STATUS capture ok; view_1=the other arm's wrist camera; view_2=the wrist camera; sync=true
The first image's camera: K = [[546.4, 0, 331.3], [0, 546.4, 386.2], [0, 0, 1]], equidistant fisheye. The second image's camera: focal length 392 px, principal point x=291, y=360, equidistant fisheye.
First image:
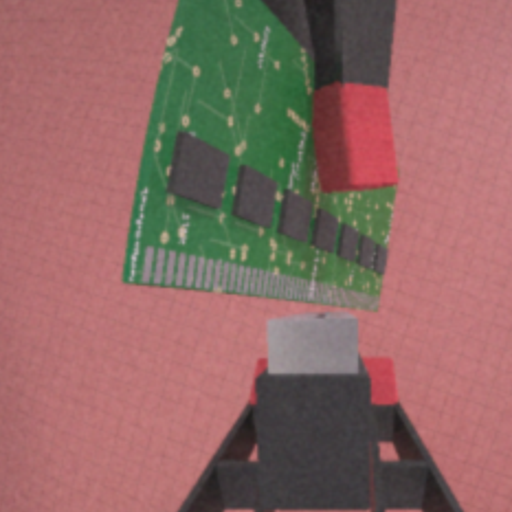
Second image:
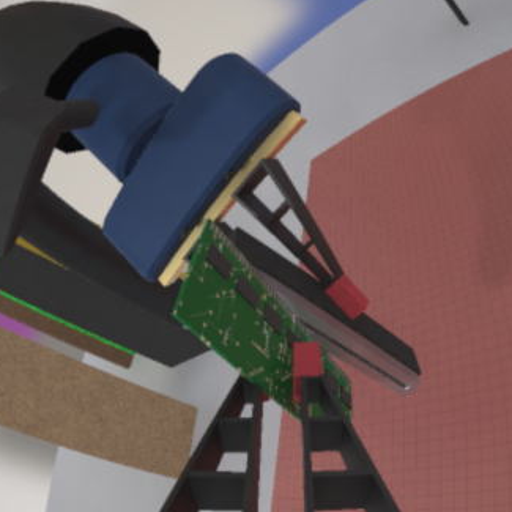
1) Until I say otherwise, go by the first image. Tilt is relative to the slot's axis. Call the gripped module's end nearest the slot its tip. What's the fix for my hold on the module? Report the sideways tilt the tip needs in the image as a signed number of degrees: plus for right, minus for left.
9°

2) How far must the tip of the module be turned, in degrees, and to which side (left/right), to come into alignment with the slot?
9 degrees, right

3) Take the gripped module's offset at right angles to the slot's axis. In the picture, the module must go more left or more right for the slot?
More right

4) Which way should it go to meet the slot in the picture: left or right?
Right

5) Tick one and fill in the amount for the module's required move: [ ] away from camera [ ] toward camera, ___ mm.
Away from camera, 25.3 mm

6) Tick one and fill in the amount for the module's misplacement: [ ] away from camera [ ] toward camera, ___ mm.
Toward camera, 25.3 mm

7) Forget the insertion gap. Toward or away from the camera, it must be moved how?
Away from the camera
